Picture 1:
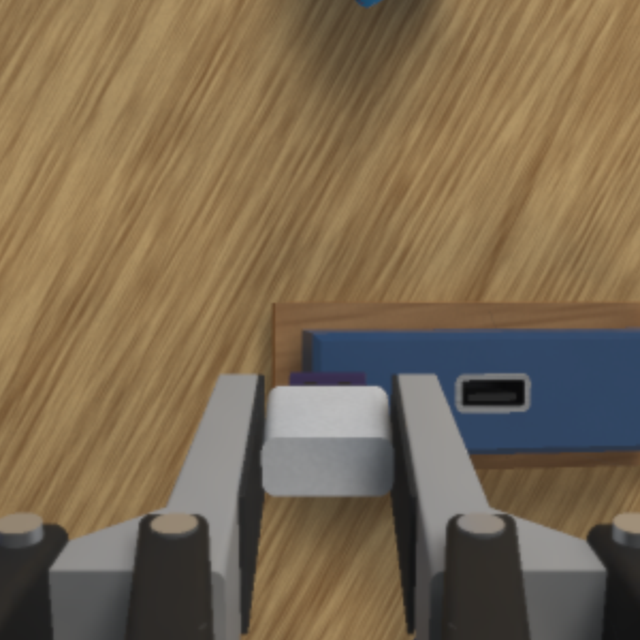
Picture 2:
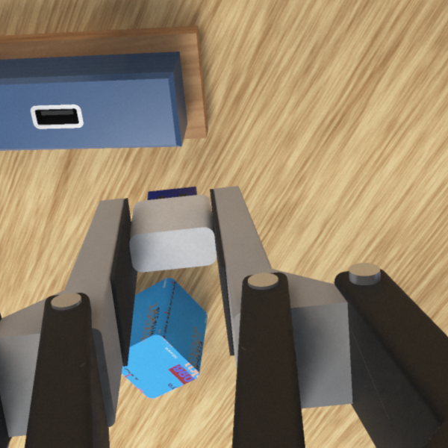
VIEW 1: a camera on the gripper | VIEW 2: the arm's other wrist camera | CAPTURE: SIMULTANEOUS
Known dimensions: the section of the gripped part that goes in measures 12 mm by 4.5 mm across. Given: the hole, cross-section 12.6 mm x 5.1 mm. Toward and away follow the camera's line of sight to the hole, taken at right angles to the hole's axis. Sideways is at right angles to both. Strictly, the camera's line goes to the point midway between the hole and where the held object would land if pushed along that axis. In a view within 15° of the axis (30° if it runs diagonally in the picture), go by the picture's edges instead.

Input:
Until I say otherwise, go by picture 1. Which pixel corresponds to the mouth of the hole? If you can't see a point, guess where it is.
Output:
[493, 393]
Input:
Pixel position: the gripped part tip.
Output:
[327, 384]
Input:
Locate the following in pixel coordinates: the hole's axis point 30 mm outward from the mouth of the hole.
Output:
[547, 411]
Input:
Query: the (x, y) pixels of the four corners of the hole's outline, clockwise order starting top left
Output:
[461, 380], [524, 379], [524, 405], [461, 406]
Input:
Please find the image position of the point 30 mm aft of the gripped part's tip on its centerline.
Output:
[327, 460]
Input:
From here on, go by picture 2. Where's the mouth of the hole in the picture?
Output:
[56, 116]
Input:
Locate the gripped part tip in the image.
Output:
[173, 197]
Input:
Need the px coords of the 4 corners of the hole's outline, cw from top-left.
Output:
[34, 109], [76, 108], [79, 123], [37, 125]
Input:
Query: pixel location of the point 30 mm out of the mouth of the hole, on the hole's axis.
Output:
[25, 172]
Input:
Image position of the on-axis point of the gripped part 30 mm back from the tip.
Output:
[173, 245]
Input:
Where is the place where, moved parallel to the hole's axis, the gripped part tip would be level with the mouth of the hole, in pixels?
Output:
[189, 129]
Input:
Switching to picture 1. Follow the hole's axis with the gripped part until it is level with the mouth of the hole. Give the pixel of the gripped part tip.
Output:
[297, 367]
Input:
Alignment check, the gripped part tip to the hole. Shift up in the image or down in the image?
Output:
down
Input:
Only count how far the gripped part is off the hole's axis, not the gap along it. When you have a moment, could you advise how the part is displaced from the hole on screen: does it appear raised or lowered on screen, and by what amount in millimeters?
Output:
Raised, 5.5 mm
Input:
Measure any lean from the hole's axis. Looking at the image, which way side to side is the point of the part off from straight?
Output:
Right
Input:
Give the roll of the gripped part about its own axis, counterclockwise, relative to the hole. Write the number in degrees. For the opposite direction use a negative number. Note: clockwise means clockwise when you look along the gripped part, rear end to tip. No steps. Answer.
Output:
1
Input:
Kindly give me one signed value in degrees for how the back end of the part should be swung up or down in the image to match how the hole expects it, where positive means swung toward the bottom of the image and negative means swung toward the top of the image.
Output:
-14°
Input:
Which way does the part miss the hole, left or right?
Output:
left
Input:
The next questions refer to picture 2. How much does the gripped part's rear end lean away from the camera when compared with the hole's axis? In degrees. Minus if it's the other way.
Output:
-17
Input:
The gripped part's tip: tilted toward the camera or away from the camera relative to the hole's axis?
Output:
away
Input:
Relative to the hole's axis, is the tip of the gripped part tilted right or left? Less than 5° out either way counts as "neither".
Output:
neither
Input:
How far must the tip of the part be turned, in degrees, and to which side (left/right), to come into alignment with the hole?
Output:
2 degrees, right
